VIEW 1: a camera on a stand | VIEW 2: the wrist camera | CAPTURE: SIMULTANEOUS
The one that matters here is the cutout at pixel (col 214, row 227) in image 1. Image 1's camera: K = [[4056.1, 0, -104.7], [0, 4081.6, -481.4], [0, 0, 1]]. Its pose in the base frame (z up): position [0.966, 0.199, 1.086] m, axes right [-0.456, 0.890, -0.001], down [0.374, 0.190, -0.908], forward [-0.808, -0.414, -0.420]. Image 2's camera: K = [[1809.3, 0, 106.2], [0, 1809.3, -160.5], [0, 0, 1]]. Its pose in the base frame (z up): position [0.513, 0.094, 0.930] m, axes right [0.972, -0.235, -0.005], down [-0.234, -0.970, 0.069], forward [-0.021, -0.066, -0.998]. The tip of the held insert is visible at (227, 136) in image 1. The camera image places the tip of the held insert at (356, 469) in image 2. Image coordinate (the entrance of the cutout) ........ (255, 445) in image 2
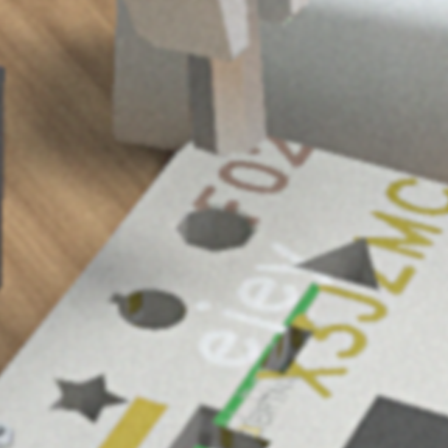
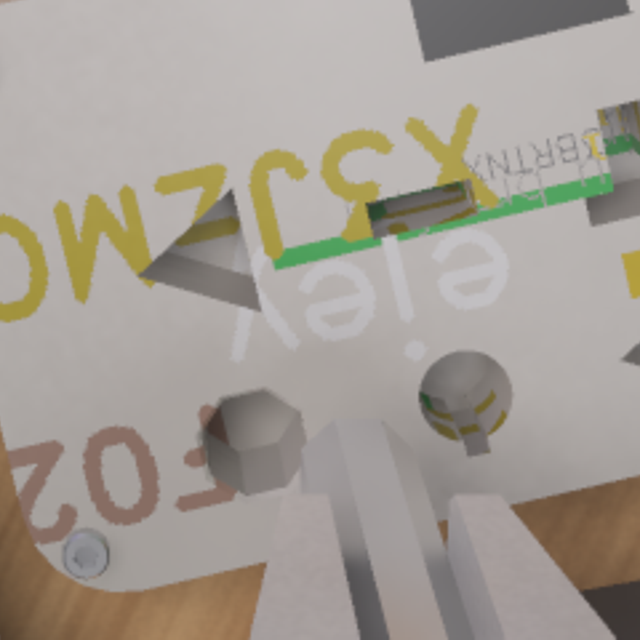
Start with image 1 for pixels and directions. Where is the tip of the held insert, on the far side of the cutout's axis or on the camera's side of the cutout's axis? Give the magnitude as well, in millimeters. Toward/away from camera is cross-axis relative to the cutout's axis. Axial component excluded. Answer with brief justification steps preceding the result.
Image 1: leading end at (227, 136), cutout at (214, 227)
Image 2: leading end at (356, 469), cutout at (255, 445)
Let g be the gap along the axis, d the offset away from image 1's camera, and s the offset to the right in image 1
s ≈ 1.3 mm
In image 1 it looks 12.5 mm out along the axis: 0.82 g + 0.57 d = 12.5
In image 2 it looks 8.6 mm across the axis (right is positive): -0.91 d - 0.41 s = 8.6
Solving: g = 22.2 mm, d = -10.0 mm
Answer: camera's side, 10.0 mm
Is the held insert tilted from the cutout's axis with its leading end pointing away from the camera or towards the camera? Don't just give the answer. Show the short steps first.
Leading end at (227, 136)
10 mm back along its center line: (223, 72)
If it were straight, that would be at (230, 75)
The difference has a component of 2.3 px away from the camera
At about 3.92 px/mm, that's 2.3 / 3.92 = 0.6 mm
Its back end leans asin(0.6 / 10) = 3° that way, so its leading end points towards the camera
Answer: towards
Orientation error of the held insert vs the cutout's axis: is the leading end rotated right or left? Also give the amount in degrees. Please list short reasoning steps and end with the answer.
Leading end at (227, 136)
10 mm back along its center line: (223, 72)
If it were straight, that would be at (230, 75)
The difference has a component of 6.6 px left
At about 7.22 px/mm, that's 6.6 / 7.22 = 0.9 mm
Its back end leans asin(0.9 / 10) = 5° that way, so its leading end points right
Answer: right, 5 degrees
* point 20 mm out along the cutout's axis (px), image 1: (219, 109)
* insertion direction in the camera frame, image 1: [0.00, 0.91, 0.42]
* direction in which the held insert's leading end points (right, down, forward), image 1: [0.09, 0.93, 0.36]
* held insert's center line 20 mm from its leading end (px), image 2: (390, 599)
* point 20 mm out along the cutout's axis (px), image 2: (272, 532)
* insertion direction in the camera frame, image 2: [0.00, -0.07, 1.00]
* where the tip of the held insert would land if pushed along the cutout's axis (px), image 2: (327, 380)
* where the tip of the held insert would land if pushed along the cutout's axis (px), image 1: (222, 268)
